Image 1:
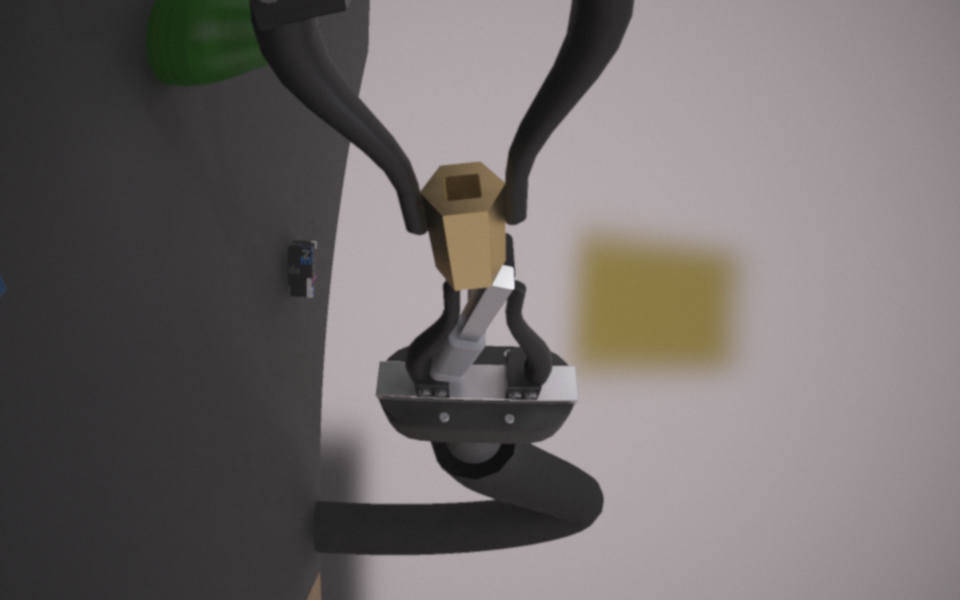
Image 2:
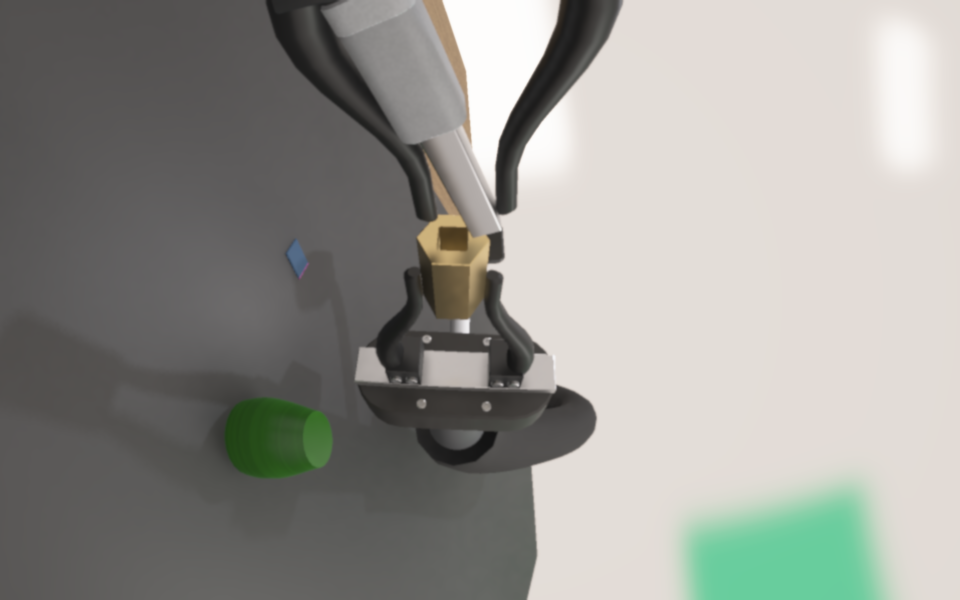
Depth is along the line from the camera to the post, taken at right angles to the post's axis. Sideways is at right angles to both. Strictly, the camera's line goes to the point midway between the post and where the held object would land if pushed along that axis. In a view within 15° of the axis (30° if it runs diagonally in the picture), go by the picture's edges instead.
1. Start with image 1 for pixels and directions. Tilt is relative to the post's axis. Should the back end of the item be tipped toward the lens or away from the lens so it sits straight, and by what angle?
Away from the lens, 8°
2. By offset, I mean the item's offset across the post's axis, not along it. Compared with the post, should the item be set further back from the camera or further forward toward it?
Further back
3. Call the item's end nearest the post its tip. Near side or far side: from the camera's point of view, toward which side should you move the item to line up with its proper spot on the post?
Far side
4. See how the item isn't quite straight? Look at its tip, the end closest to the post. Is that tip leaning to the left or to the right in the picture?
Right
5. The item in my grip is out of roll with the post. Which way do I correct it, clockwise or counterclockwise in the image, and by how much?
Clockwise, by 6°.
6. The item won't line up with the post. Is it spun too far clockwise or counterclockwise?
It's spun 6° too far counterclockwise.
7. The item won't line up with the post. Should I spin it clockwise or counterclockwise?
Spin it 6° clockwise.
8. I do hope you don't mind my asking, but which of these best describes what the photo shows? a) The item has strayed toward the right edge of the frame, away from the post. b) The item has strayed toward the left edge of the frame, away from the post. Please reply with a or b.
b
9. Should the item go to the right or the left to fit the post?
It should go to the right.
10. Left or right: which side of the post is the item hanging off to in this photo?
left
